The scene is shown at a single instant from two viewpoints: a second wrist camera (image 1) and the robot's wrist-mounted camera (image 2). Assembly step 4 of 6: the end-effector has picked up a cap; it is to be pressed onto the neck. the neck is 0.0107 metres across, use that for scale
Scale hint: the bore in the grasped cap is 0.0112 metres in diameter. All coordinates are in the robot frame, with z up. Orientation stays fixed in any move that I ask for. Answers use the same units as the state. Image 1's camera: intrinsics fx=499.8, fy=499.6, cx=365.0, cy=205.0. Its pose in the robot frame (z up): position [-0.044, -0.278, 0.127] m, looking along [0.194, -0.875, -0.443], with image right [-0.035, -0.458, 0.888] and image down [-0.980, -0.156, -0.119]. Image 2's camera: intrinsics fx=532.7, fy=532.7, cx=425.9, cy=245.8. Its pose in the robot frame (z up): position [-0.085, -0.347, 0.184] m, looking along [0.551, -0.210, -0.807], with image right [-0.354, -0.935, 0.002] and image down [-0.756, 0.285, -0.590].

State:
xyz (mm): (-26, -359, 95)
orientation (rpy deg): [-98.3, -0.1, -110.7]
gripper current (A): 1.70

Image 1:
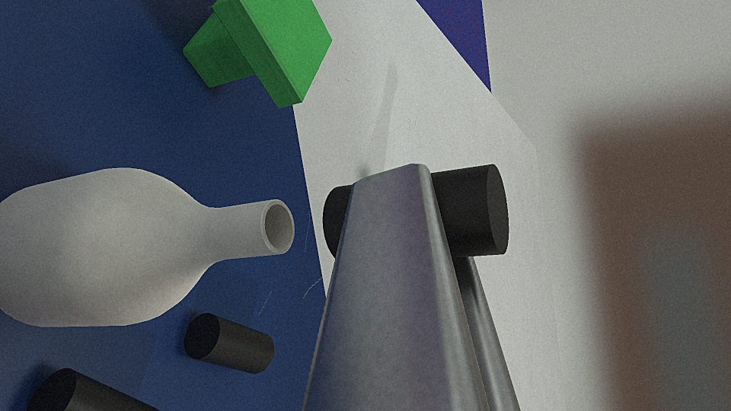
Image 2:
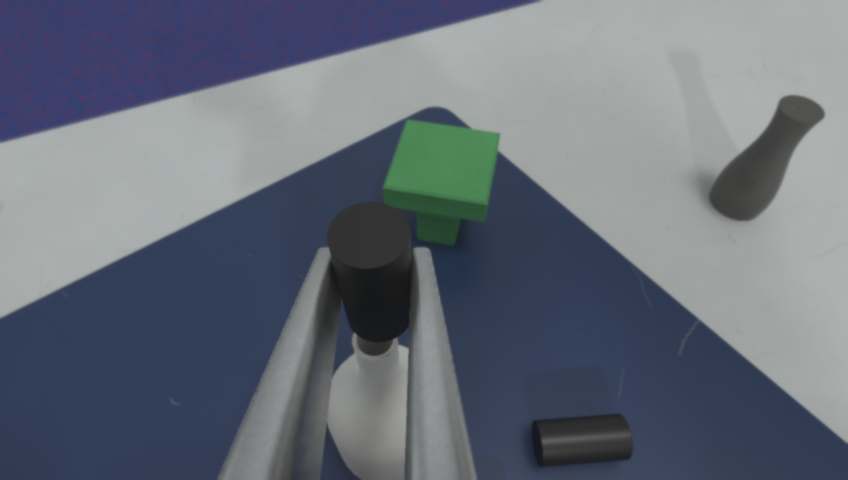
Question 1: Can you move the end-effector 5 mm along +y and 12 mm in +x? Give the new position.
(-14, -354, 95)

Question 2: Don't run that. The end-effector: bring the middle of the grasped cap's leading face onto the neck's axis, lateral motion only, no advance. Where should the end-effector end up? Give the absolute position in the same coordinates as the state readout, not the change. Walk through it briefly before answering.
Now at (-26, -359, 95)
Move by (1, 2, 0)
x: -26 + 1 = -25
y: -359 + 2 = -357
z: 95 + 0 = 95
=> (-25, -357, 95)
